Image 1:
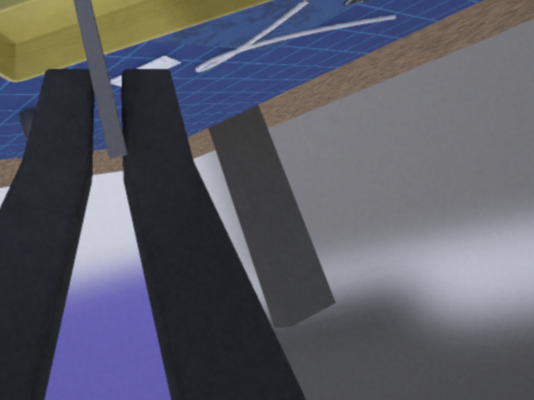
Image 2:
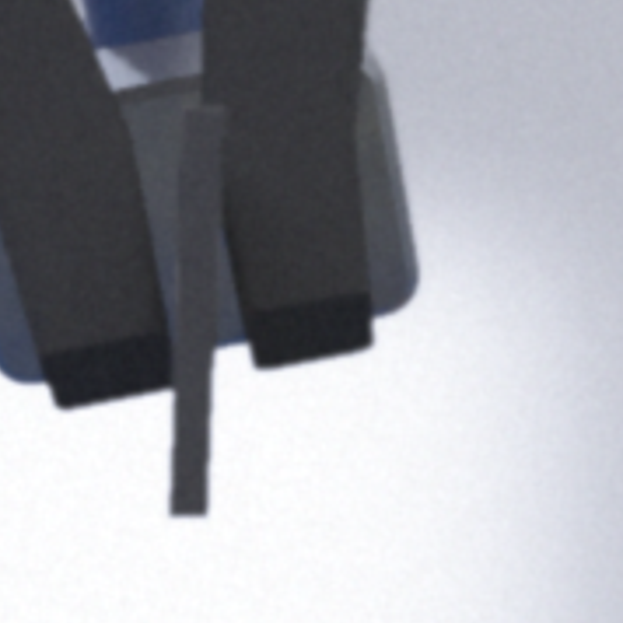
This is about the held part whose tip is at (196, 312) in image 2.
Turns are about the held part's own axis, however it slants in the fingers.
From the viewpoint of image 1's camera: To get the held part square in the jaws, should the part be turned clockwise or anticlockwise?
clockwise
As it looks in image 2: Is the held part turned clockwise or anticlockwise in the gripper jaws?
clockwise
